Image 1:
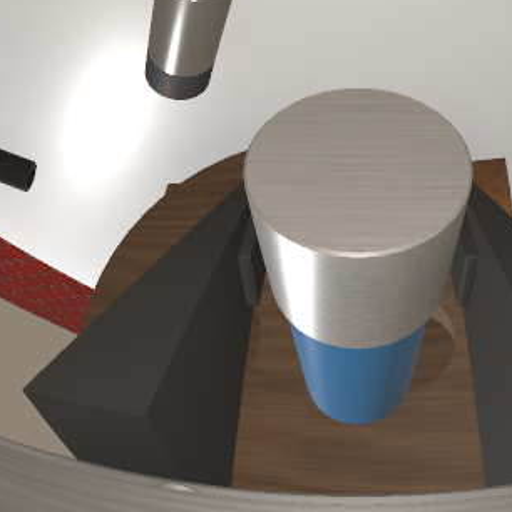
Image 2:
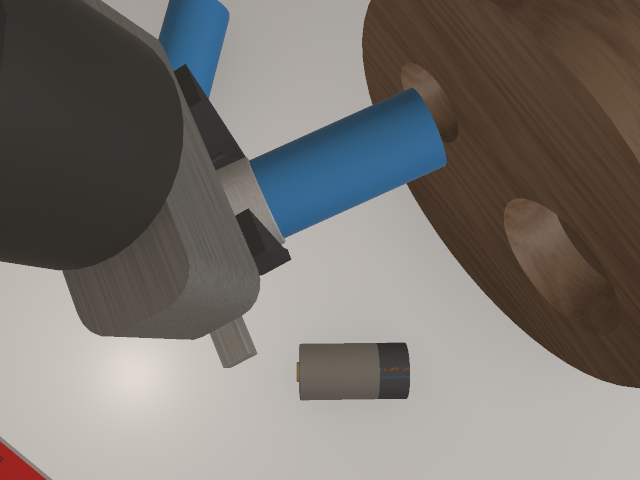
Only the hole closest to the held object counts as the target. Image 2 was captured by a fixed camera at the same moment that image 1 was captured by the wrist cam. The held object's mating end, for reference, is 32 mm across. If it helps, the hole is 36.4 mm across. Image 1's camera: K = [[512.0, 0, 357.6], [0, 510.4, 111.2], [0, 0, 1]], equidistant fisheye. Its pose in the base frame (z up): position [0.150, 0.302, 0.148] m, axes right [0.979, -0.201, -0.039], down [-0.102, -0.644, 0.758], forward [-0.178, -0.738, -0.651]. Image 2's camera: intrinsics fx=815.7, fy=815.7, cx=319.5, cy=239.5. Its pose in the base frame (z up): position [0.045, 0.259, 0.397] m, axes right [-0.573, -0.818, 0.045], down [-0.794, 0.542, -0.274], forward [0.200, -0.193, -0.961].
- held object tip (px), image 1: (358, 376)
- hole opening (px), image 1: (401, 341)
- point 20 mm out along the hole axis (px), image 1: (392, 325)
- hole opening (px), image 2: (428, 103)
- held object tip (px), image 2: (427, 127)
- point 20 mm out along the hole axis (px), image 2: (388, 129)
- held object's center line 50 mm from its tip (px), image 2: (306, 181)
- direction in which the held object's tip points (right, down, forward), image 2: [0.91, -0.41, 0.01]
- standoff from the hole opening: 12.6 mm
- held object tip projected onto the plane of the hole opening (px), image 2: (454, 110)
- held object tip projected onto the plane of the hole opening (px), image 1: (365, 383)
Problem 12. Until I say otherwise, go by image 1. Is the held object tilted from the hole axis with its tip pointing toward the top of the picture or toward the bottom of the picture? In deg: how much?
down, 8 deg
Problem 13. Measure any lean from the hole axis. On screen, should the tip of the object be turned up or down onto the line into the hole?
up
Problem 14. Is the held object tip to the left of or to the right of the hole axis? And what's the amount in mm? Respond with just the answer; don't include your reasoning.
left, 12.2 mm
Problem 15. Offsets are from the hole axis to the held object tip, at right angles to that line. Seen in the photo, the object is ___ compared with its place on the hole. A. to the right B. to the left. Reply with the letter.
B
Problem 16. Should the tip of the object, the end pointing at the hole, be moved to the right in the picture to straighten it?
Yes
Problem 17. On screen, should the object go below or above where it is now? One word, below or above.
above
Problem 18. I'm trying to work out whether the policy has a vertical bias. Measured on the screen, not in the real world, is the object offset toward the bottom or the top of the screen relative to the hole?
Bottom
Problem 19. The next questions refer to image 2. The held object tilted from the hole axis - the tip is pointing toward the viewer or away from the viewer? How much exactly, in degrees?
toward, 11 deg
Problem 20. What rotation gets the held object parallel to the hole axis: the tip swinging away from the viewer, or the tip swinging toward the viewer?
away
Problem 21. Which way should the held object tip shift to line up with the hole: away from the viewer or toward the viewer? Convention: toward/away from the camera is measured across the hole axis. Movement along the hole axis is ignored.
away
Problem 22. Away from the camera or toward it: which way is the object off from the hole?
toward
